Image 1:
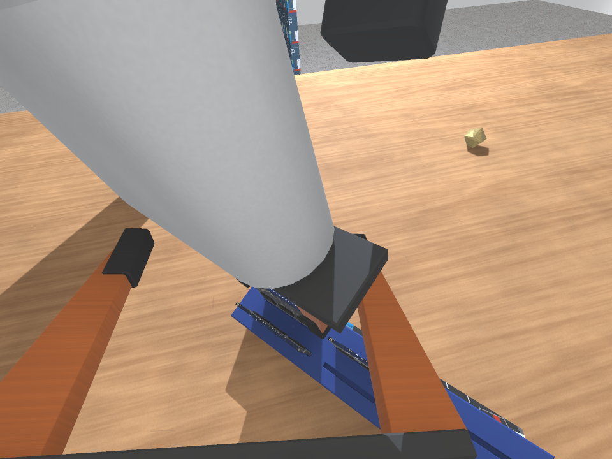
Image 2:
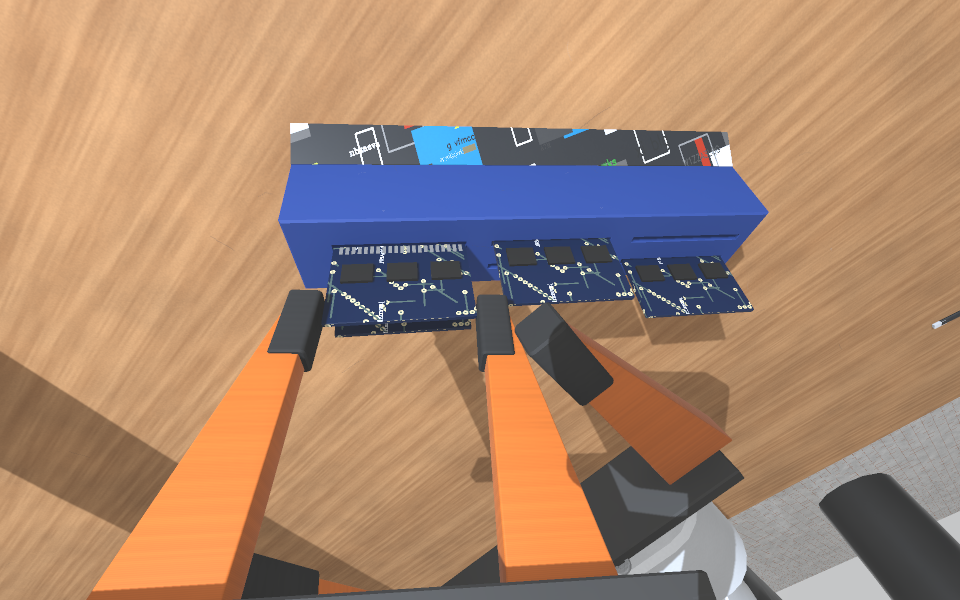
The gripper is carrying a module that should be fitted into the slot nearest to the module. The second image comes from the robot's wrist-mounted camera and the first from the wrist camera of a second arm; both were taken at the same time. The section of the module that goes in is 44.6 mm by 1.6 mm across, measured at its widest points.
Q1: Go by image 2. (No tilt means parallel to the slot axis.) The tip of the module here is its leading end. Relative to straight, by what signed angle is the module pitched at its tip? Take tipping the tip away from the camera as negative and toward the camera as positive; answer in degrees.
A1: -6°

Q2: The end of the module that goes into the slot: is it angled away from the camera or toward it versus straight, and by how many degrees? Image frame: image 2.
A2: Away from the camera, 6°

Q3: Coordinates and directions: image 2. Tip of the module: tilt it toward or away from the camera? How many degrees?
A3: Toward, 6°
